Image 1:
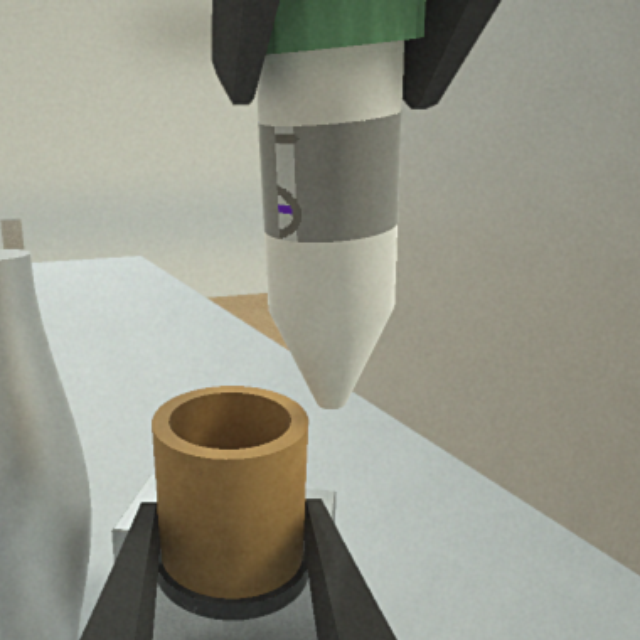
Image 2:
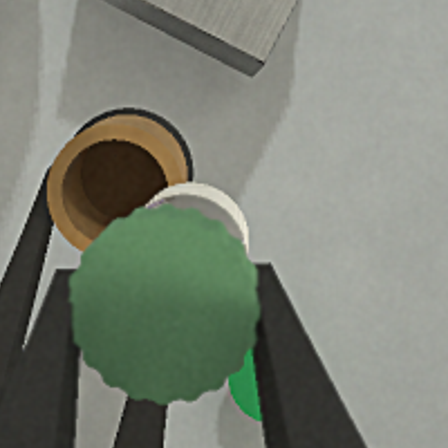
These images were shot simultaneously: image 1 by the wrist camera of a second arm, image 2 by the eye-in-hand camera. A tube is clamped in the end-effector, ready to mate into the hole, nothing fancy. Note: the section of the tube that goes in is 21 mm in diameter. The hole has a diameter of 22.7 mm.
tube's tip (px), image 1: (331, 402)
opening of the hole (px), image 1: (229, 418)
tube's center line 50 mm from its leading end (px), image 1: (328, 105)
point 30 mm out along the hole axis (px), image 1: (227, 258)
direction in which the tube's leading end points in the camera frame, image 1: [0.10, 0.88, 0.47]
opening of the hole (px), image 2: (114, 192)
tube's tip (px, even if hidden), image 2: (200, 219)
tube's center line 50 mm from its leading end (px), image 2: (174, 280)
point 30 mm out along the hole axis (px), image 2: (97, 218)
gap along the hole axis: 3 mm
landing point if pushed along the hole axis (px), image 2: (200, 217)
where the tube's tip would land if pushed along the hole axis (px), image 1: (330, 417)
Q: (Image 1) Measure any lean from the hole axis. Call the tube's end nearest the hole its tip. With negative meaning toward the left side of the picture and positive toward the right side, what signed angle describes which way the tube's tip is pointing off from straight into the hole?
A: +4°
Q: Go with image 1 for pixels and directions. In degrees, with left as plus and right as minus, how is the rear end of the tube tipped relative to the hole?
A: +4°
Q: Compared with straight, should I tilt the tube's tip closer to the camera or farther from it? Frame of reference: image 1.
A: Closer to the camera.
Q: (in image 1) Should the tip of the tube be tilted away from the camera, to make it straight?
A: No
